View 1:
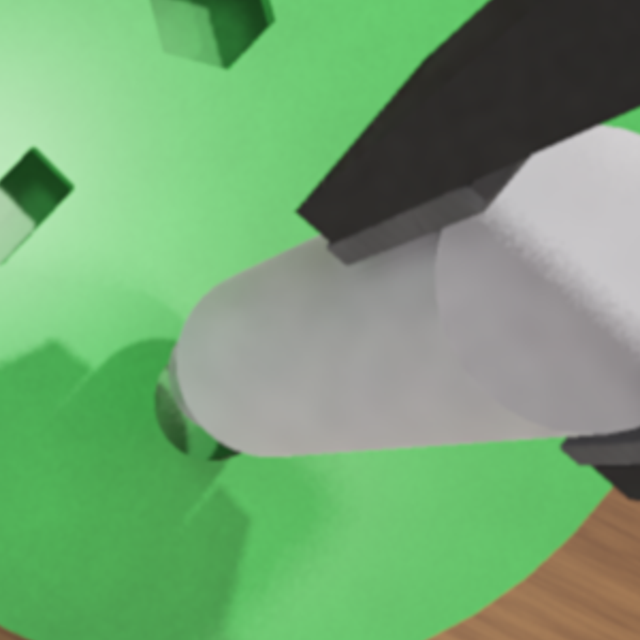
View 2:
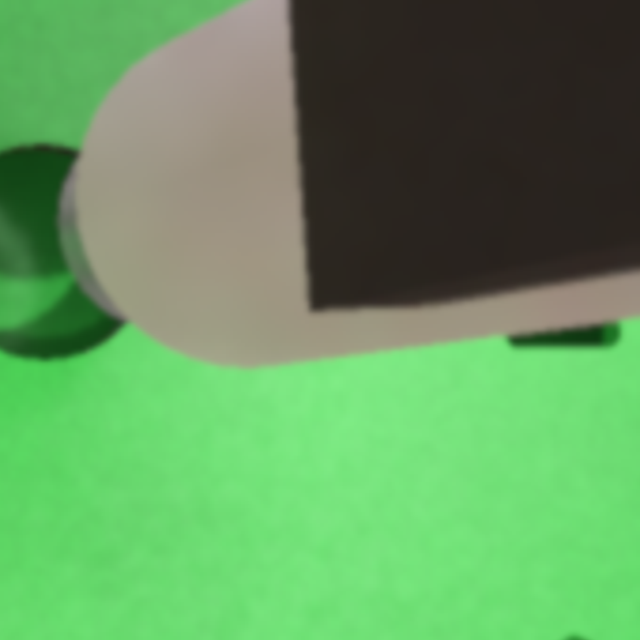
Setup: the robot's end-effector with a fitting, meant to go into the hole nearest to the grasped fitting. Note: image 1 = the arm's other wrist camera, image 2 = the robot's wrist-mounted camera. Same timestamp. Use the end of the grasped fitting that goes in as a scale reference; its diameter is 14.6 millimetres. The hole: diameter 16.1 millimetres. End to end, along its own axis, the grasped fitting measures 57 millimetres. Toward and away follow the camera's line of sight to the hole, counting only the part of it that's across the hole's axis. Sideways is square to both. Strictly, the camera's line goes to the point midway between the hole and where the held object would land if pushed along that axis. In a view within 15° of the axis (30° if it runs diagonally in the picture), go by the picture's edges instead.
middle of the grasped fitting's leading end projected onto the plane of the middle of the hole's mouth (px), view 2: (105, 248)
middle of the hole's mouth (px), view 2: (43, 251)
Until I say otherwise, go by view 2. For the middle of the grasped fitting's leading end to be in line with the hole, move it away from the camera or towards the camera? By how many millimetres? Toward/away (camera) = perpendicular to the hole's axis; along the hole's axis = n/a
4.2 mm towards
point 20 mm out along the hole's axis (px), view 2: (147, 201)
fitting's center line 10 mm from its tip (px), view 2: (233, 200)
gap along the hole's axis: 10.6 mm
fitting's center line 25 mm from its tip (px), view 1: (335, 345)
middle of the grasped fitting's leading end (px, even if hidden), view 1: (224, 374)
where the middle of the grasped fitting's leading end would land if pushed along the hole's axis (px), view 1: (188, 378)
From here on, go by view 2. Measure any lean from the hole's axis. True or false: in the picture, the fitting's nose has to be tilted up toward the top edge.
False
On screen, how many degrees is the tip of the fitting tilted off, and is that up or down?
2.8°, up
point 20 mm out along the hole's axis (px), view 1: (291, 396)
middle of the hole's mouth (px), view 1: (213, 401)
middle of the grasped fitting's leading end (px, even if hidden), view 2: (161, 223)
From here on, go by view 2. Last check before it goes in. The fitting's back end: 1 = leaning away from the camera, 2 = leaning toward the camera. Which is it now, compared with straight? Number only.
1
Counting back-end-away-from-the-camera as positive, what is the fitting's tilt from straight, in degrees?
2.2 degrees
